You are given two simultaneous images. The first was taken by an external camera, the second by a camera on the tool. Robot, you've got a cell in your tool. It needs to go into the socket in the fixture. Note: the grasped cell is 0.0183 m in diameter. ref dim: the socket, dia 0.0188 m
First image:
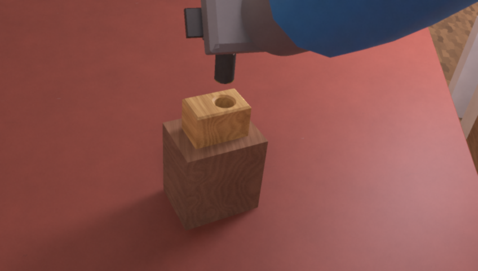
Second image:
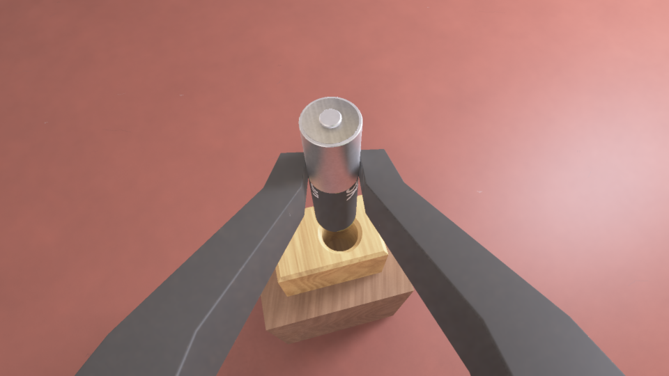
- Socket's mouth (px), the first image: (224, 101)
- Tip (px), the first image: (224, 78)
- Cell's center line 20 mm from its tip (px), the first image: (225, 59)
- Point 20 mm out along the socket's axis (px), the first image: (225, 83)
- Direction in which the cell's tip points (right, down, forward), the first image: [-0.07, 0.78, 0.62]
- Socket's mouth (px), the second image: (340, 232)
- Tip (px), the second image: (335, 213)
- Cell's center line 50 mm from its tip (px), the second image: (332, 149)
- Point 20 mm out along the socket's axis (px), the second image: (339, 216)
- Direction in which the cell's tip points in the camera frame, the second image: [0.03, 0.47, 0.88]
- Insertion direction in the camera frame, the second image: [0.02, 0.47, 0.88]
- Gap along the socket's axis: 24.9 mm
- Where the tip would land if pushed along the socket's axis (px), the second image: (336, 232)
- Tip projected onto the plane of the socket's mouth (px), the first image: (222, 101)

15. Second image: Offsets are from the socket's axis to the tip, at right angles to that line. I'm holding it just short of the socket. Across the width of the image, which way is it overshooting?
To the left.

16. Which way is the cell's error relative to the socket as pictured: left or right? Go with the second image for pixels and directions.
Left

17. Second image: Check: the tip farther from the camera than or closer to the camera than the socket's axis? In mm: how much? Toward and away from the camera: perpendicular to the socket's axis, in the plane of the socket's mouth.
Closer, 0.2 mm

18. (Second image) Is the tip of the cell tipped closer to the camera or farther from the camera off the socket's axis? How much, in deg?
0 degrees

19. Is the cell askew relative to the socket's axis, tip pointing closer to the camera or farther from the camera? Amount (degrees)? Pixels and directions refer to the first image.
0 degrees

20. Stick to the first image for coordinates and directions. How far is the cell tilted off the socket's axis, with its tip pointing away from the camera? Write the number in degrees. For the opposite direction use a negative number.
0

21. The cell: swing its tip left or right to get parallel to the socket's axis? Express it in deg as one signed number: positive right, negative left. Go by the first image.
-1
